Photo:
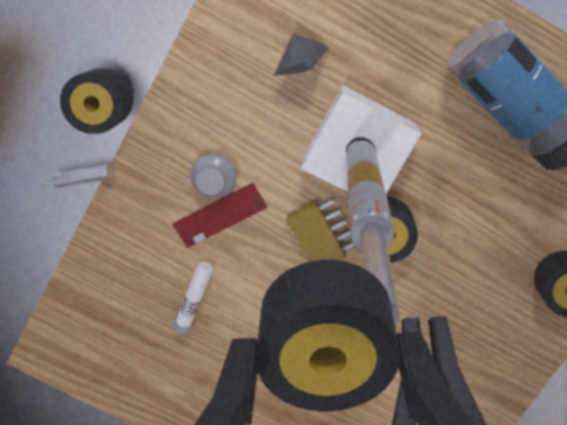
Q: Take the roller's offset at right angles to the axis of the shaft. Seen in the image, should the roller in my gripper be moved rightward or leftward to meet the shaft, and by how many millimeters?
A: Rightward, 16.9 mm

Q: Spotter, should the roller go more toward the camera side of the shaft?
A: No

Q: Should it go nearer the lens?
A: No

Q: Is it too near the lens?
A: Yes

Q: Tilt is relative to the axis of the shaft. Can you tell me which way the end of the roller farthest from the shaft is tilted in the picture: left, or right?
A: Right

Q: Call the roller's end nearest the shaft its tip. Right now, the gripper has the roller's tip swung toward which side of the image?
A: Left

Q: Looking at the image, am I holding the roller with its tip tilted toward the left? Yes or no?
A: Yes

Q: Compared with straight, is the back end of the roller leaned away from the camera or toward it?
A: Away from the camera

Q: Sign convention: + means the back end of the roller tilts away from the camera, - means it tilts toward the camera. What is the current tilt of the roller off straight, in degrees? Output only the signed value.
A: +11

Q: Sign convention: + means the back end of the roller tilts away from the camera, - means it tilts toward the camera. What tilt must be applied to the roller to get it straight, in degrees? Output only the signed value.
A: -11
